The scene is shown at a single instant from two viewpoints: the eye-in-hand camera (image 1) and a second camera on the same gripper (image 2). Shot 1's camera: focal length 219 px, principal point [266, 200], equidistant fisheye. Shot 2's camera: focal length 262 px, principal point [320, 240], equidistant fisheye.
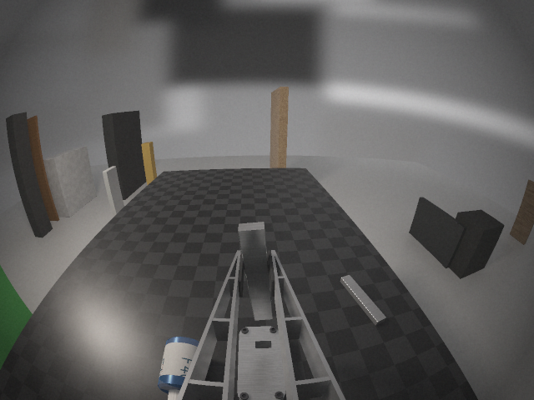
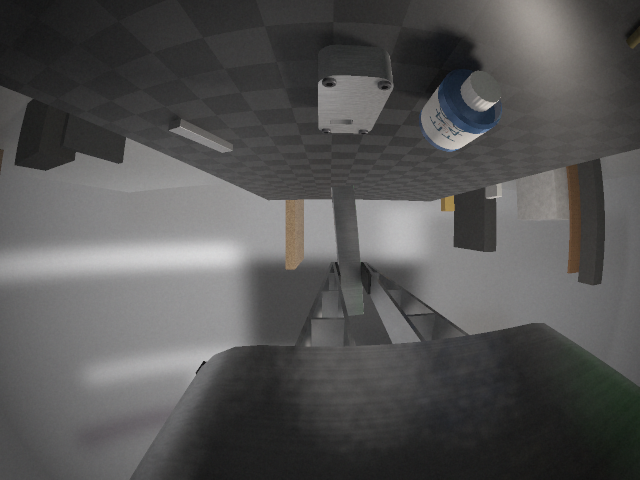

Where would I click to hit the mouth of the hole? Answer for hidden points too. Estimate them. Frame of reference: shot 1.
[263, 344]
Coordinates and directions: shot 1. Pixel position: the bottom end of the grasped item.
[263, 315]
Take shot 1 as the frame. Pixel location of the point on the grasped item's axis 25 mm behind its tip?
[260, 296]
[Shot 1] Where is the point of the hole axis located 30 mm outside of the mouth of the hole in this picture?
[263, 328]
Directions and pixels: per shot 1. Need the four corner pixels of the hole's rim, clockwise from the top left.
[255, 341], [271, 340], [271, 347], [255, 348]
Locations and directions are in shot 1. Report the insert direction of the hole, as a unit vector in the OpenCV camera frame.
[-0.02, 0.92, 0.40]
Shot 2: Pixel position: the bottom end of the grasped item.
[342, 187]
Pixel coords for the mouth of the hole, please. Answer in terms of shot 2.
[341, 121]
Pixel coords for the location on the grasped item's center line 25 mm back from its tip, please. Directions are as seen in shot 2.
[345, 226]
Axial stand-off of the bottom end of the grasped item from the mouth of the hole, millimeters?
45 mm
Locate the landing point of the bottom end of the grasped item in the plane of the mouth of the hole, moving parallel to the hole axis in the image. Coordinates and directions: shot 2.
[341, 123]
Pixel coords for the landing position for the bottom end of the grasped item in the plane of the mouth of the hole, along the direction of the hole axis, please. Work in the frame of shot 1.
[263, 342]
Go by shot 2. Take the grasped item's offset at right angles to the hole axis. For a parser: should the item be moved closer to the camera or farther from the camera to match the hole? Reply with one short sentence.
It should be moved closer to the camera.
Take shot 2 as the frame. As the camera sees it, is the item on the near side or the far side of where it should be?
the far side
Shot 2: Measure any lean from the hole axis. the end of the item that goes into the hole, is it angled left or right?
left
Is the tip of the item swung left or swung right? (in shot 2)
It's swung left.
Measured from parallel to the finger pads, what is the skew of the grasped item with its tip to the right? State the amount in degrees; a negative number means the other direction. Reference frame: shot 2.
-5
